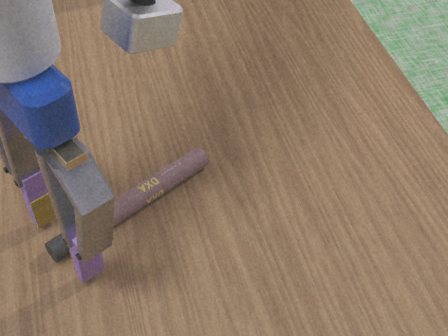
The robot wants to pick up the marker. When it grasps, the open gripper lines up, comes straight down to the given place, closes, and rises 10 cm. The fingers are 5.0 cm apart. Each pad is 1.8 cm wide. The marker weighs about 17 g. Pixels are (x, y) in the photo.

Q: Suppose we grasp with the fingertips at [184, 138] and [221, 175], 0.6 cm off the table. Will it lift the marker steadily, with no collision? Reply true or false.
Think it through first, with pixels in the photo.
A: Way in: clear.
The fingers overlap it by 1.0 cm from their tips.
Width at the pads: 1.6 cm
Once gripped, the pads press on it head-on.
Weight: about 17 g
Center of mass: [130, 202], 6.8 cm horizontally from the middle of where it's gripped
The pads can hold that.
Answer: true
